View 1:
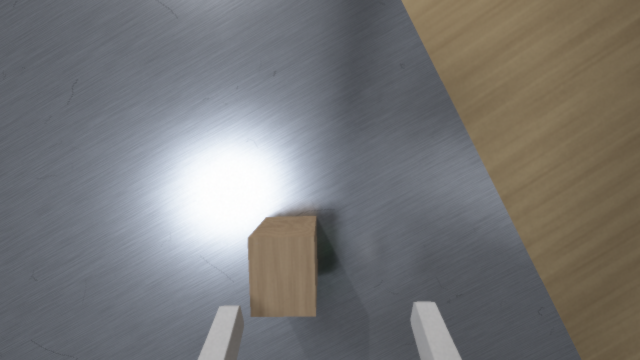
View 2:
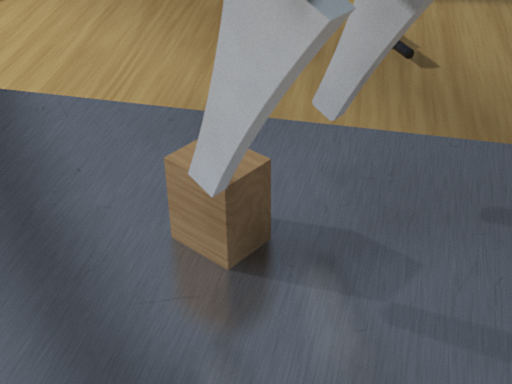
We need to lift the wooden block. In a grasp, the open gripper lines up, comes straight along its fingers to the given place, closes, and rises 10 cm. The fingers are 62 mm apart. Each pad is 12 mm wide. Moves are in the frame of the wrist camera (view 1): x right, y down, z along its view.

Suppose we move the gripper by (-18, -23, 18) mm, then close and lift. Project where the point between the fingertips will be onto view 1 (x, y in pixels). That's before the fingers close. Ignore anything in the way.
(284, 239)

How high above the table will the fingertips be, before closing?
20 mm

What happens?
It's held firmly, and lifts cleanly.
